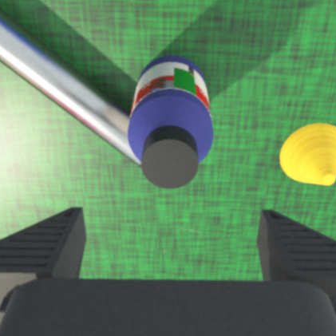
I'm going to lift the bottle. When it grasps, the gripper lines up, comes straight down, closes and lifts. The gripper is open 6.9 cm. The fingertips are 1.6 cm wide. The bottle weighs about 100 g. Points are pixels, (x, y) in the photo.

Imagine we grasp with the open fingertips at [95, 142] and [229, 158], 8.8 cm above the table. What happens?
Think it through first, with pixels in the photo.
Way in: clear.
The fingers overlap it by 1.4 cm from their tips.
Width at the pads: 2.7 cm
Once gripped, the pads press on it head-on.
Weight: about 100 g
Center of mass: [170, 115], 0.0 cm horizontally from the middle of where it's gripped
The pads can hold that.
Answer: It's held firmly, and lifts cleanly.
